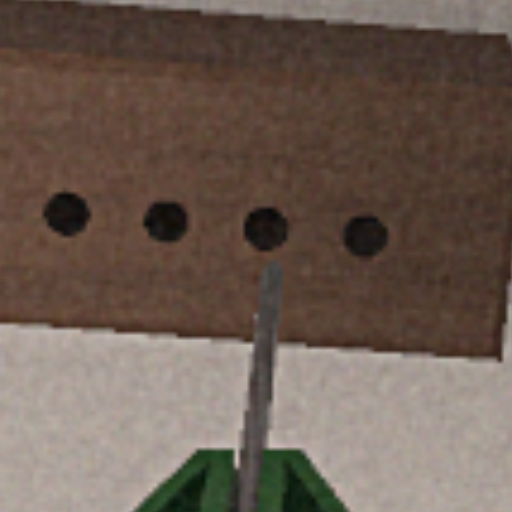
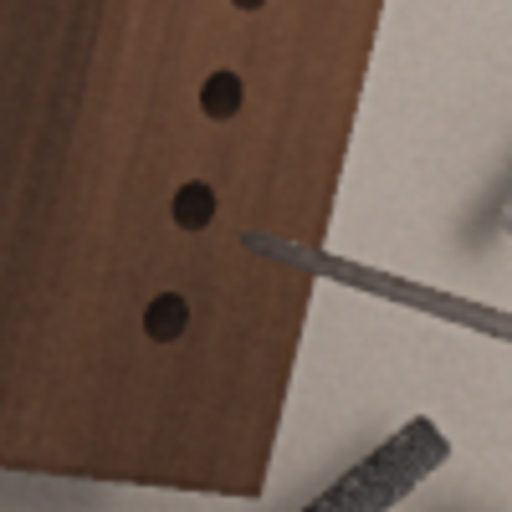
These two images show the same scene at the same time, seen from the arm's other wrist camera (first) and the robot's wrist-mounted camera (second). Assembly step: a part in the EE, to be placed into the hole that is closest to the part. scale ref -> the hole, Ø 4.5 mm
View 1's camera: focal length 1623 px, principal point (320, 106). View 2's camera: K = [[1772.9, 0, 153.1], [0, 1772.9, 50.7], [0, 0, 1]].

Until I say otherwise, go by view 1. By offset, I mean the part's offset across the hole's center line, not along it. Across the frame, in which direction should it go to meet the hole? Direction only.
left
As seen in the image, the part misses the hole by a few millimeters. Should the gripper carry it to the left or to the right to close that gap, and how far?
To the left, 1.1 mm
